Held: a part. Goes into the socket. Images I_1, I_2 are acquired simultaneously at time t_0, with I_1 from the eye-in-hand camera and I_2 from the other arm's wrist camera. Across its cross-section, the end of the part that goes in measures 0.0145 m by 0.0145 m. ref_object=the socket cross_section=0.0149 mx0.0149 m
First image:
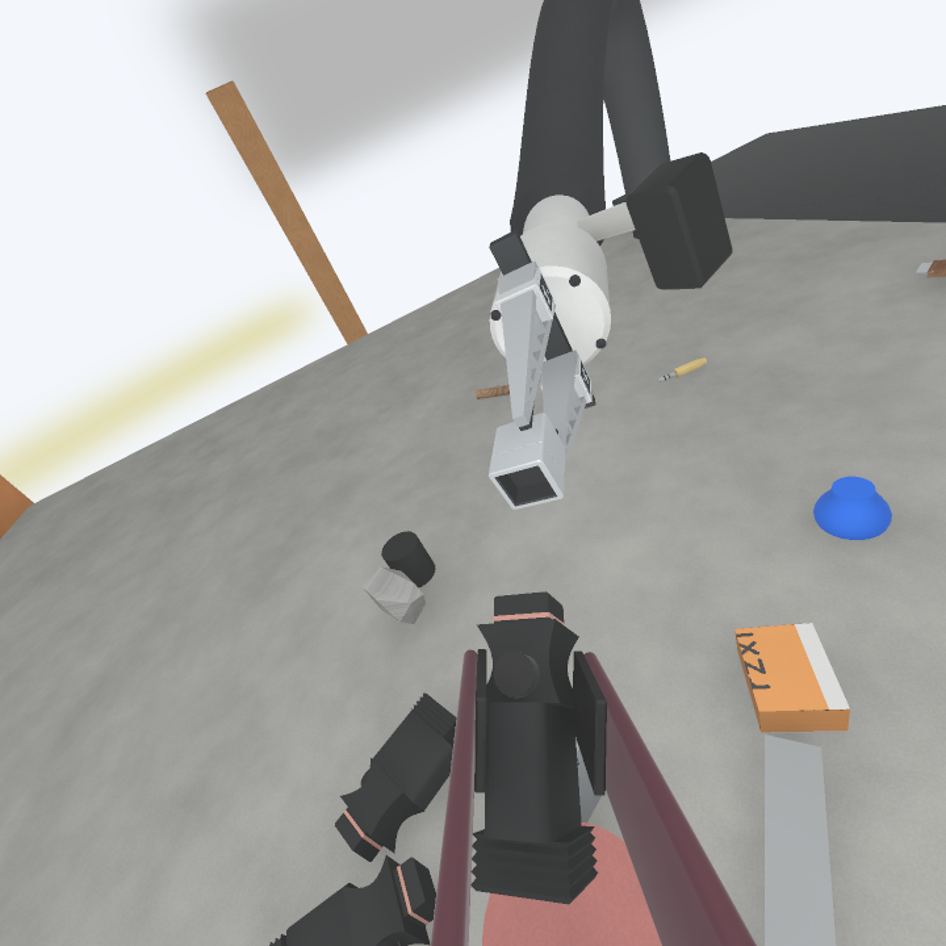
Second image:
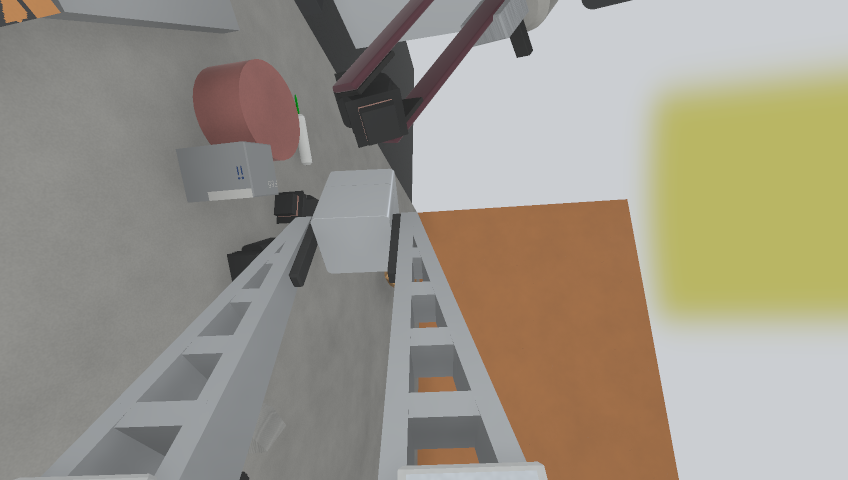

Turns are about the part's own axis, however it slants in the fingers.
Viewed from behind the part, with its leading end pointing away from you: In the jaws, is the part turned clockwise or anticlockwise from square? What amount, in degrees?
anticlockwise, 23.4°
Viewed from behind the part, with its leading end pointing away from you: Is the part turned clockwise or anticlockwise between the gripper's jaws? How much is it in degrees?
anticlockwise, 23.4°
